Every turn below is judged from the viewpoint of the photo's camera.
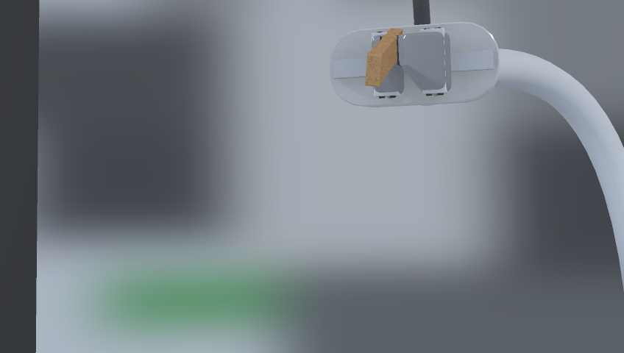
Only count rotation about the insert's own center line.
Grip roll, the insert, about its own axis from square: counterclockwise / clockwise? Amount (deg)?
9° clockwise
